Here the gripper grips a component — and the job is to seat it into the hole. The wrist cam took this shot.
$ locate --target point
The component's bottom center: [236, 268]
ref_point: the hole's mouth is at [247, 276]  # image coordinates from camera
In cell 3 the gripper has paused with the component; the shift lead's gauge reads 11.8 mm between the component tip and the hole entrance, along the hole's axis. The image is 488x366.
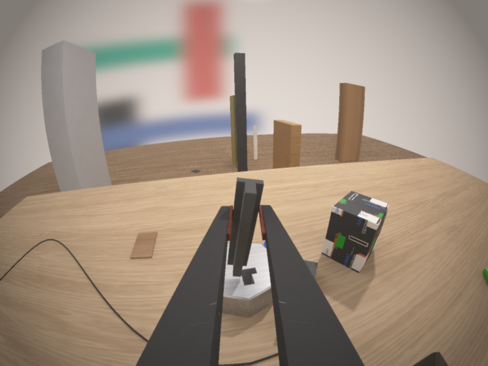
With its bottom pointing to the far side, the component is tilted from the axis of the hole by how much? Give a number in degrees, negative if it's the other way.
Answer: 8

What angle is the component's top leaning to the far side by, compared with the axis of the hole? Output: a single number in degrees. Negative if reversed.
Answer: -8

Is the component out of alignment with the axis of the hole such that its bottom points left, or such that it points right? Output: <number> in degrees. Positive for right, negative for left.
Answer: -8

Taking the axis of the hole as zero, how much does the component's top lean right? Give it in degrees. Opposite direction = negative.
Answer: 8

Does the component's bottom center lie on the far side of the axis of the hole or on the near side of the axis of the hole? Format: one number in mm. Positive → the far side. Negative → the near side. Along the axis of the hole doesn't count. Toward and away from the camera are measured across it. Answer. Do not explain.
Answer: -1.2

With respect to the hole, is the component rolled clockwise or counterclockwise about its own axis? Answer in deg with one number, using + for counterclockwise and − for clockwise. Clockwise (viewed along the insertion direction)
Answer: -11
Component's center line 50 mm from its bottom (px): [244, 223]
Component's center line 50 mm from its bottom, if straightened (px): [233, 217]
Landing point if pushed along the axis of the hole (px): [237, 278]
